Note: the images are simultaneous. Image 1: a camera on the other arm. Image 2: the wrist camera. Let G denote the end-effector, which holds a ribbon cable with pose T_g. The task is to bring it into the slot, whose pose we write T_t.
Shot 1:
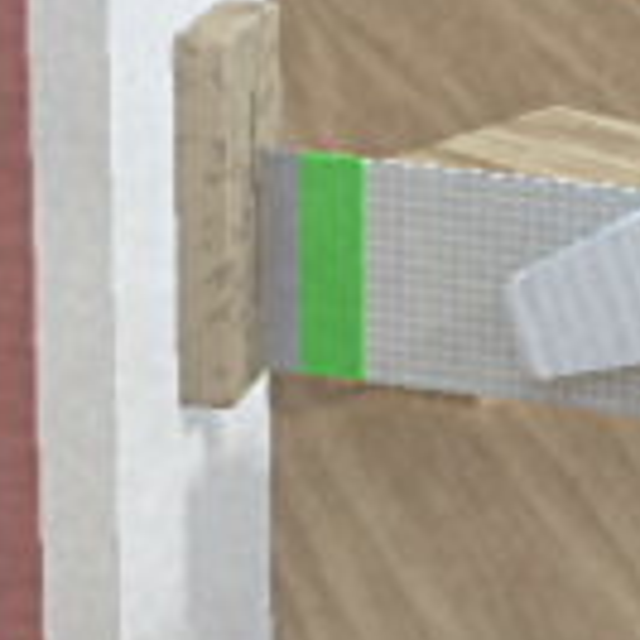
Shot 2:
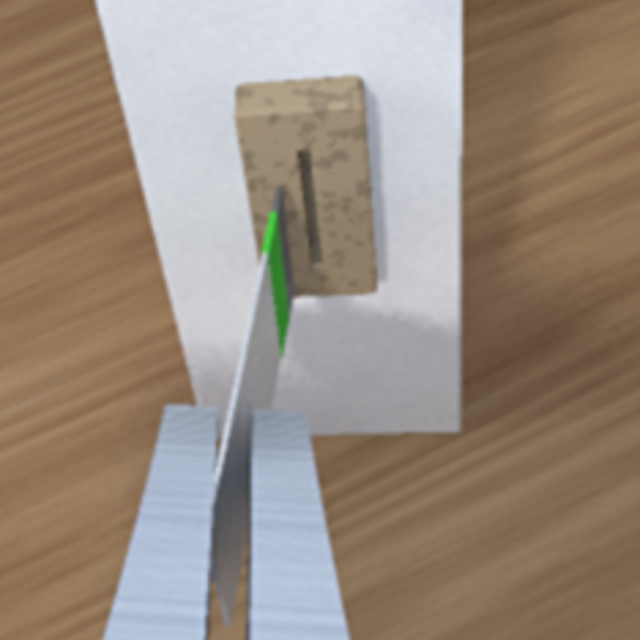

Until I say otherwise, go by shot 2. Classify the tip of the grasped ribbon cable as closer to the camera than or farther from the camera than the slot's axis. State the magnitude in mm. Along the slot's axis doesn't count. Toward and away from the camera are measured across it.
4.2 mm farther

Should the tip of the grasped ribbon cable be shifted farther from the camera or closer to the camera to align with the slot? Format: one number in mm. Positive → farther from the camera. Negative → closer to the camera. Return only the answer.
-4.2

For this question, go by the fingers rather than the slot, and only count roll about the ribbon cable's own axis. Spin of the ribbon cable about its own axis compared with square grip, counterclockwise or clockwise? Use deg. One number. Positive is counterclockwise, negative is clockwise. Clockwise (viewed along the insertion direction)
+7

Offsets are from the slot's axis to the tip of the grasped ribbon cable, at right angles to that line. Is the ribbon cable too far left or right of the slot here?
left

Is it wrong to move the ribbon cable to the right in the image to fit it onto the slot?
No

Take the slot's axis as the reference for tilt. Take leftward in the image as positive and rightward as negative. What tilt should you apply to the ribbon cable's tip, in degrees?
9°

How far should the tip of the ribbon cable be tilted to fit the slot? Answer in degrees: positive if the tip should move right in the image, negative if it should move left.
-9°
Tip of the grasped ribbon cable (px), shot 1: (259, 258)
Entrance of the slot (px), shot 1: (257, 202)
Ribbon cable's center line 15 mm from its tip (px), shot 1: (417, 276)
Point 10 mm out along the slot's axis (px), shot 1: (367, 208)
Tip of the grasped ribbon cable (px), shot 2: (285, 241)
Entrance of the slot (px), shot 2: (310, 211)
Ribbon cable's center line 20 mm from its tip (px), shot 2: (258, 379)
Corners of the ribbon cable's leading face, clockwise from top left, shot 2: (276, 186), (282, 187), (294, 292), (288, 291)
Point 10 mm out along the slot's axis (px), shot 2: (311, 276)
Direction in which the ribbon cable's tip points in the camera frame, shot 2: [0.23, -0.72, 0.66]
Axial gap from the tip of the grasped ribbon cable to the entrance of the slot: 1.2 mm
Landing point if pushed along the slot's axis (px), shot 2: (285, 234)
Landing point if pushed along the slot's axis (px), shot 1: (245, 257)

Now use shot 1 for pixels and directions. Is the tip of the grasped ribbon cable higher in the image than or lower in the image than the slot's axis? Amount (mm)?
4.8 mm lower

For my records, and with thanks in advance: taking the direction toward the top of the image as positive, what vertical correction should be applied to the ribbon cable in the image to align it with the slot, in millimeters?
+4.8 mm

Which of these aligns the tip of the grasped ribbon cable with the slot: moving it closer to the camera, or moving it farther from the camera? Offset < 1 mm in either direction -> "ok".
Farther

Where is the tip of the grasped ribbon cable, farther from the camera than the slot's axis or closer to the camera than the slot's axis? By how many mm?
1.8 mm closer
